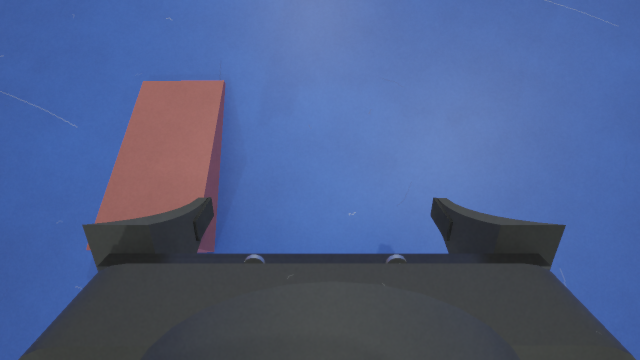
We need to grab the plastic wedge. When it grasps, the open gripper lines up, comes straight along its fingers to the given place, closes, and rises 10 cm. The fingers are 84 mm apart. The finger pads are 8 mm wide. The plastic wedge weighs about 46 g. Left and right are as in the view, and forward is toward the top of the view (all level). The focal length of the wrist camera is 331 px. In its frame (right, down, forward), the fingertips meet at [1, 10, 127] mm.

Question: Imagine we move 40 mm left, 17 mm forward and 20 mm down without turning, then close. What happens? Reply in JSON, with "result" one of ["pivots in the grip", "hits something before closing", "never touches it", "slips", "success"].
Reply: {"result": "hits something before closing"}

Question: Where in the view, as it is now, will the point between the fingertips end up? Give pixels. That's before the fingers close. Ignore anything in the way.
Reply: [233, 177]

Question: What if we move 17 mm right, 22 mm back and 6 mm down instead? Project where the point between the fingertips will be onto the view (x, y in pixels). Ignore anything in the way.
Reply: [366, 266]

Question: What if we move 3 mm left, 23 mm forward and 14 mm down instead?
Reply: [314, 162]

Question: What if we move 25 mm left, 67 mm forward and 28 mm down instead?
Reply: [273, 89]

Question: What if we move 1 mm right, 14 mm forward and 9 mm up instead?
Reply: [326, 164]
